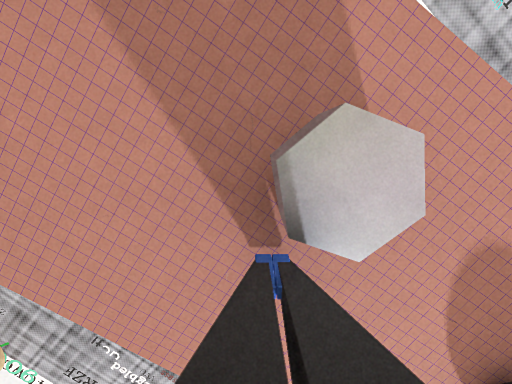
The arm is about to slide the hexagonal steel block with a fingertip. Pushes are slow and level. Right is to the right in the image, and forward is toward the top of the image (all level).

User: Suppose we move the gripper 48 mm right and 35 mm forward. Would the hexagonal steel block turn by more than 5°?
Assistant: Yes.
